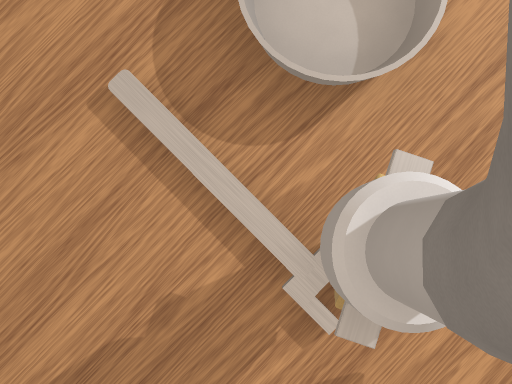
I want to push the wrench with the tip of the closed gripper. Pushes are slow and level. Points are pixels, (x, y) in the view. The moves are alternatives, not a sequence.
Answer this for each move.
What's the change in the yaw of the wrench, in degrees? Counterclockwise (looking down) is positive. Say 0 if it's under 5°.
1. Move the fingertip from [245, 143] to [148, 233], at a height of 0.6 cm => 39
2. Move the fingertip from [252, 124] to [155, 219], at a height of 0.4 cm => 34
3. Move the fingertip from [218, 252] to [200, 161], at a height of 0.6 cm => -10
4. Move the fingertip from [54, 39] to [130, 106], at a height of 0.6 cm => 0
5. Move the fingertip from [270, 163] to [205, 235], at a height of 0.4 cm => 26
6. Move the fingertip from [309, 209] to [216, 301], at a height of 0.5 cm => -35
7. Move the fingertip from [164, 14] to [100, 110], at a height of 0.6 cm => 14
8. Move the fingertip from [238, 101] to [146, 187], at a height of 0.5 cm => 26
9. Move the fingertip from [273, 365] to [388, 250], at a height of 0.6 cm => 30
